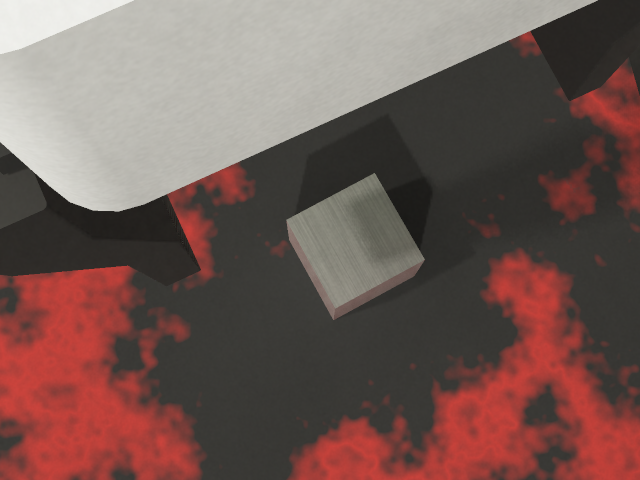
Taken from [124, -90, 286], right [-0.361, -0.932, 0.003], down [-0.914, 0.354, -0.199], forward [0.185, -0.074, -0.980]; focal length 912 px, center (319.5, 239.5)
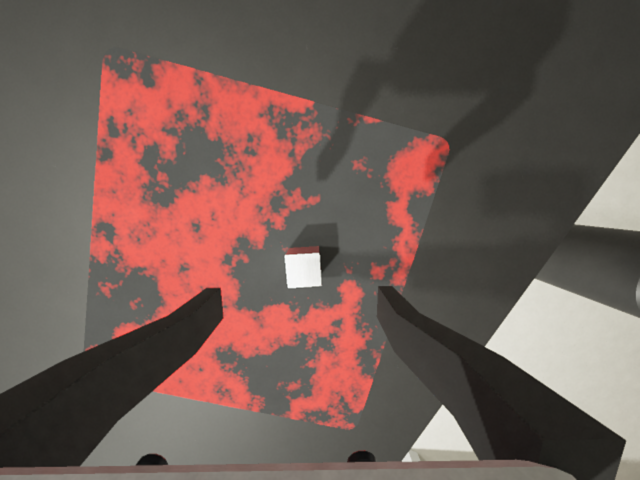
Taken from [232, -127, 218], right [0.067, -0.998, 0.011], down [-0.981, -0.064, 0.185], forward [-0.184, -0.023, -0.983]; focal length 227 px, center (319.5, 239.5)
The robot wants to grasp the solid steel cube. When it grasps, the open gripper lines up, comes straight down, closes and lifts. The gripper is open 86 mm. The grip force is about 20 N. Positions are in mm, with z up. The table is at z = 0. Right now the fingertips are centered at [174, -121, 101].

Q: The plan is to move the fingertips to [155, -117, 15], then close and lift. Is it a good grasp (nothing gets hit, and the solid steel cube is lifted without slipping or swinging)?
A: Yes

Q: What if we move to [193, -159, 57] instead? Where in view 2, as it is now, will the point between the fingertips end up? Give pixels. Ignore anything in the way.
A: [356, 254]

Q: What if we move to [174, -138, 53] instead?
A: [326, 275]

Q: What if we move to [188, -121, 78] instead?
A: [303, 266]

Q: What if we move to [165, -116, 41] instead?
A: [298, 279]
